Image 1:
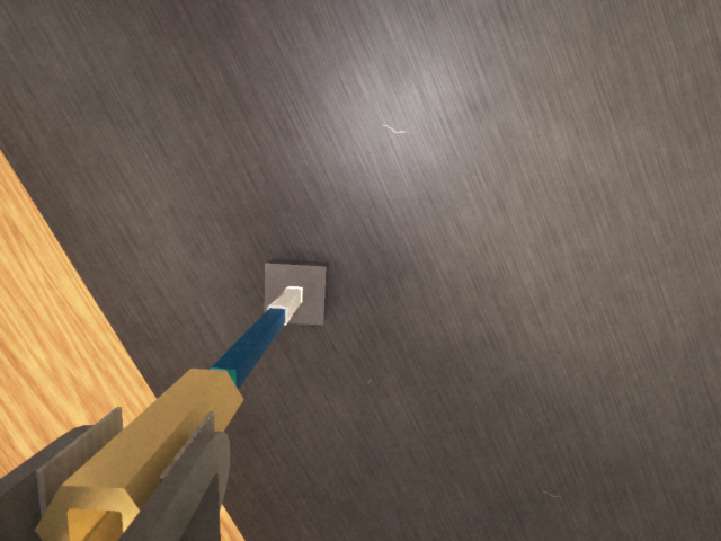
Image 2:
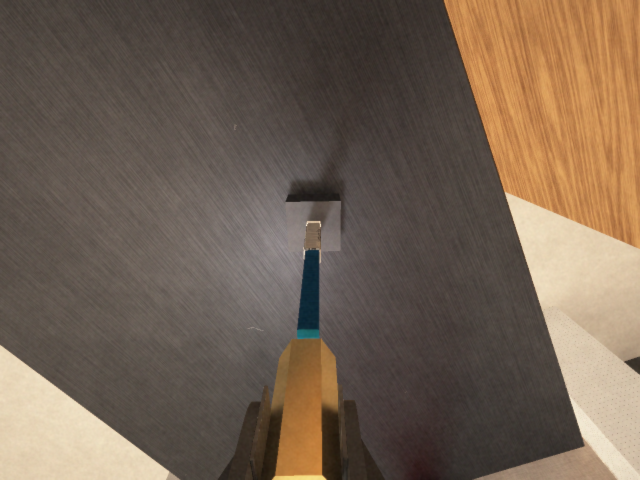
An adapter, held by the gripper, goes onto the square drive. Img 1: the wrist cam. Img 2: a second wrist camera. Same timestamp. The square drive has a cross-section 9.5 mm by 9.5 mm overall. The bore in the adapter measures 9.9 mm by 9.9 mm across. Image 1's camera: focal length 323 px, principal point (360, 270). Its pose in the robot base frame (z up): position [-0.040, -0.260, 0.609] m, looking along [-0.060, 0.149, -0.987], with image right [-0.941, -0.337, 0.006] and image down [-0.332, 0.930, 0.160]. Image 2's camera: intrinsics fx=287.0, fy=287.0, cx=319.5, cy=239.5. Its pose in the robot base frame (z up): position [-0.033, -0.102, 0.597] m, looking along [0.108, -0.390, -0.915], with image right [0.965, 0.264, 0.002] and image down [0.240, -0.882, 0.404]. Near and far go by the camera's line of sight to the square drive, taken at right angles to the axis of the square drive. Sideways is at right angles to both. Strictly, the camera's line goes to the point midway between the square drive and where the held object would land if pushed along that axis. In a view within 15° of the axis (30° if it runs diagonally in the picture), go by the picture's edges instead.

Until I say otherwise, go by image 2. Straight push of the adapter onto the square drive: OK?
Yes. It's lined up and straight, so push it straight on.
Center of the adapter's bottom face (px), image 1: (209, 397)
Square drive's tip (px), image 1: (222, 381)
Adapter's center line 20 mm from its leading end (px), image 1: (174, 438)
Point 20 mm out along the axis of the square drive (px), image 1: (194, 414)
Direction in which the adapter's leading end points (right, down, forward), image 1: [-0.01, -0.16, 0.99]
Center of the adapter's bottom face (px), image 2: (307, 357)
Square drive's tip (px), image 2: (308, 338)
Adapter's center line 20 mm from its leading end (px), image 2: (305, 403)
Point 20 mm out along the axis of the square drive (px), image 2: (306, 377)
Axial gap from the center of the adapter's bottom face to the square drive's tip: 10.4 mm
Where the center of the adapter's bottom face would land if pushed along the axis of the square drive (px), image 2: (308, 338)
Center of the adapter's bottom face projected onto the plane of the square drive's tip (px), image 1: (222, 381)
